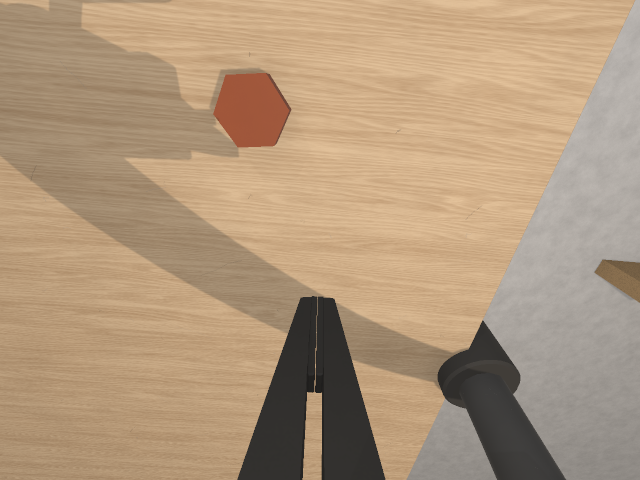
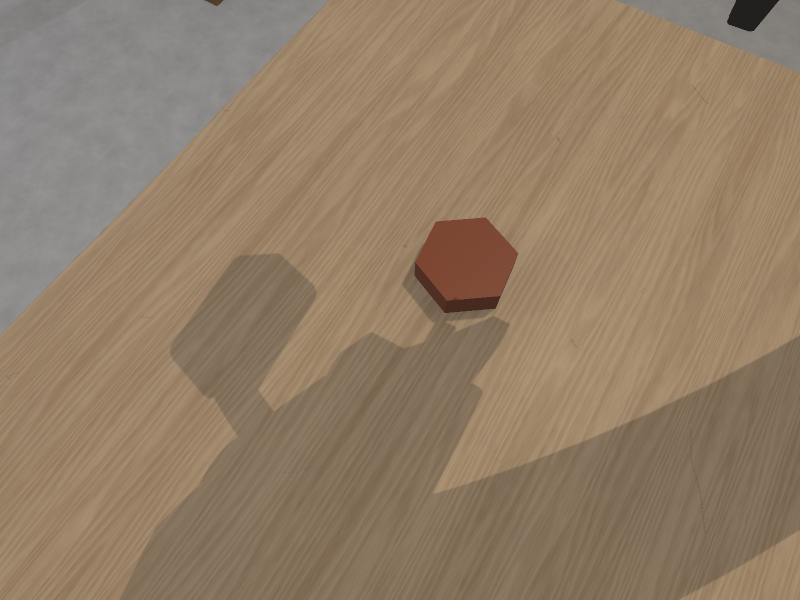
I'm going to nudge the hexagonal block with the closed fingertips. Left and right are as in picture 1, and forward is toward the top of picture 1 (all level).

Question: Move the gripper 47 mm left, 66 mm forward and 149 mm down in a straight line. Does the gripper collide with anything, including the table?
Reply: Yes.
